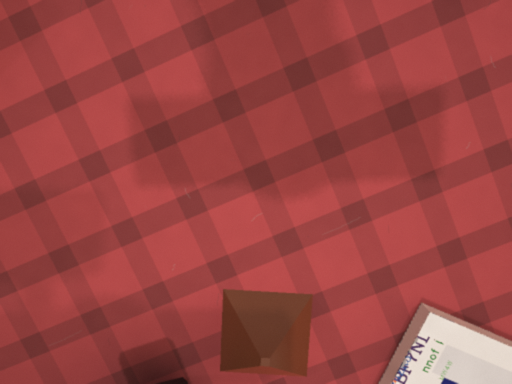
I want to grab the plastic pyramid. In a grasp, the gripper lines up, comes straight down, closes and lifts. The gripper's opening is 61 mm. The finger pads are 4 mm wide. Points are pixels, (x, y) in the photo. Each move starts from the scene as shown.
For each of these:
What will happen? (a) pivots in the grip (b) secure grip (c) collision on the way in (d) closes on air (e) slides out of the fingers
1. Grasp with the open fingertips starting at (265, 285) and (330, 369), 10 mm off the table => e
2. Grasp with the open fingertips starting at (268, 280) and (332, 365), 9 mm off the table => e
